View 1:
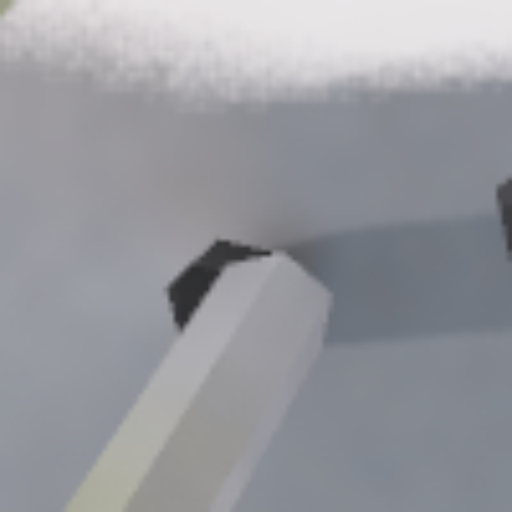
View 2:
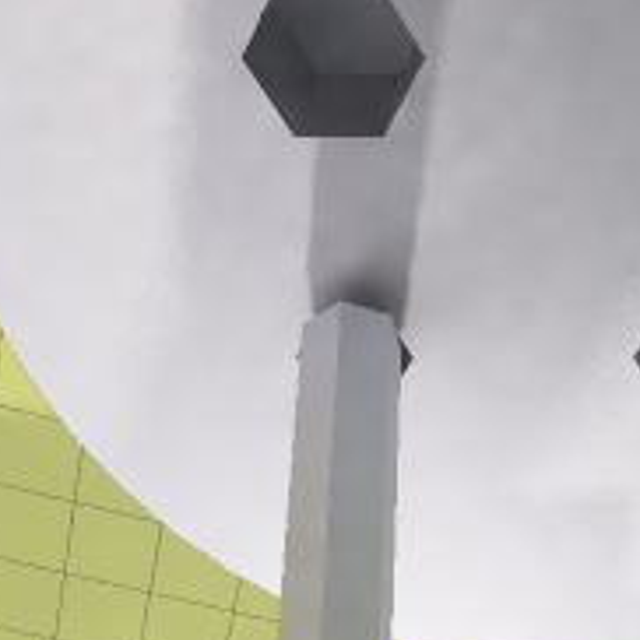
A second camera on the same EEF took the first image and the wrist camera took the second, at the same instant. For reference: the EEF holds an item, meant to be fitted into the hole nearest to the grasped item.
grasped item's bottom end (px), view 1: (274, 306)
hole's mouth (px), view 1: (235, 304)
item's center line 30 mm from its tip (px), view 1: (183, 456)
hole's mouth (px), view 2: (354, 357)
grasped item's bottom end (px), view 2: (352, 338)
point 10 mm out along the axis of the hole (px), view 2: (347, 392)
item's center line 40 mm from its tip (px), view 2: (337, 597)
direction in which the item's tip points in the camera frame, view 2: [-0.02, -0.83, 0.56]
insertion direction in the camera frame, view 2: [0.00, -0.57, 0.82]
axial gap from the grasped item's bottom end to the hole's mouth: 2.6 mm
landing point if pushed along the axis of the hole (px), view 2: (354, 329)
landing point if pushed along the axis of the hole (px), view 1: (272, 296)
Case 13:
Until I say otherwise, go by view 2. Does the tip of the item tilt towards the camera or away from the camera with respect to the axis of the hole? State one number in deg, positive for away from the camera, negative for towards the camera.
-20
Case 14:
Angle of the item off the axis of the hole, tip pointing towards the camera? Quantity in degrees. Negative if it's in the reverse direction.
20
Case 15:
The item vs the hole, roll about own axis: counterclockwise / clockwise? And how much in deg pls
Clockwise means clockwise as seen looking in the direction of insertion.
clockwise, 23°
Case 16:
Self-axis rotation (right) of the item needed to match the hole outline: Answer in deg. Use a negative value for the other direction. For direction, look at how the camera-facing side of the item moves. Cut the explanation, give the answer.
-23
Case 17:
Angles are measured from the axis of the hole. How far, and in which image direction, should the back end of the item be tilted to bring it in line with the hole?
7° to the left
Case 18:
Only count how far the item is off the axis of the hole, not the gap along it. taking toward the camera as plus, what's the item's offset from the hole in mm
+3.8 mm
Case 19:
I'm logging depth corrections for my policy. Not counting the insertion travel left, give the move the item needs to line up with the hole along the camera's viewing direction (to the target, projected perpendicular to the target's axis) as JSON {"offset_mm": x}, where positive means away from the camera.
{"offset_mm": 3.8}
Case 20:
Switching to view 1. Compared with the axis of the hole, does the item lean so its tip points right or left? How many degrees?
right, 21°
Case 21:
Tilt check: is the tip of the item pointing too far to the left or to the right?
right
